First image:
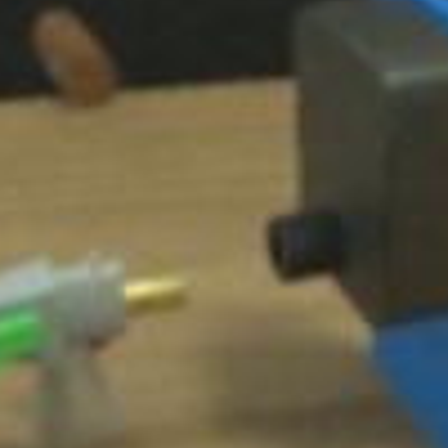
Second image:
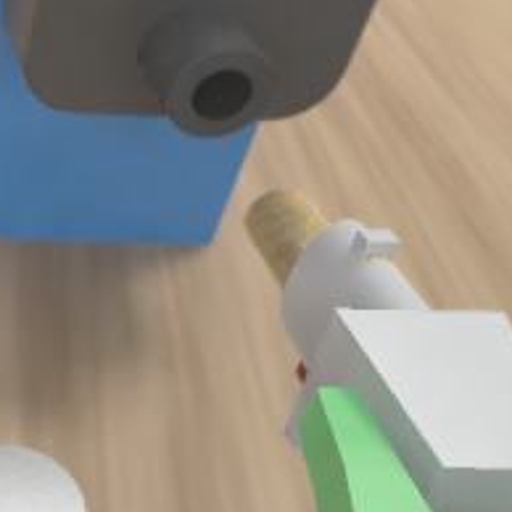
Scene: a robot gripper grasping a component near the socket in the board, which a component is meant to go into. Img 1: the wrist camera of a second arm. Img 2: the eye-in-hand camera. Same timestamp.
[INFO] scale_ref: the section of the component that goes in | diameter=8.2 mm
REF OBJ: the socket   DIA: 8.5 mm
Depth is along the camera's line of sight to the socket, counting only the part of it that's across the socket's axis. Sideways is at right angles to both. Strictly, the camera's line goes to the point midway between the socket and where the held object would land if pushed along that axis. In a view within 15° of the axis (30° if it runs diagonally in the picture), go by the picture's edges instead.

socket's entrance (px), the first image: (276, 251)
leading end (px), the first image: (181, 288)
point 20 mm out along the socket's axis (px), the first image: (188, 269)
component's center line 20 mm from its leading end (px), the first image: (90, 304)
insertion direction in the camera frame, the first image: [0.94, -0.22, 0.25]
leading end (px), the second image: (277, 214)
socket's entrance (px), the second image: (221, 95)
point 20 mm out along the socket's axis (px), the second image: (284, 177)
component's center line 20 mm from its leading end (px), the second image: (353, 326)
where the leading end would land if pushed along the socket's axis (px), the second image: (211, 122)
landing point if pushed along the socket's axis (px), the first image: (276, 269)
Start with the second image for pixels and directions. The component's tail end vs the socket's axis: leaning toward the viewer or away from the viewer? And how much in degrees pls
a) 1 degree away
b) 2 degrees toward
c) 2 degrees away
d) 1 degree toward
b
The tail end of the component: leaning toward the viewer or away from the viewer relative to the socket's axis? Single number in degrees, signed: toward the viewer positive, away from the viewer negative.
2
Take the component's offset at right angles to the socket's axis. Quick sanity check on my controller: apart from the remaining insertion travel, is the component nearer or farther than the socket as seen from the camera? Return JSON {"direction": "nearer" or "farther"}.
{"direction": "farther"}
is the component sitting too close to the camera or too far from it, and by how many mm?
too far from the camera, 3.2 mm
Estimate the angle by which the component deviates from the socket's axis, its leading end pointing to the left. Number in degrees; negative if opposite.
-1
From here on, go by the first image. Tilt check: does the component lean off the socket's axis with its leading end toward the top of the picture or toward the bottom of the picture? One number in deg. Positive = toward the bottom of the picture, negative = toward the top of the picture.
2
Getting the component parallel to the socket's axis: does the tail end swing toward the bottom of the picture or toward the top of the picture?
down
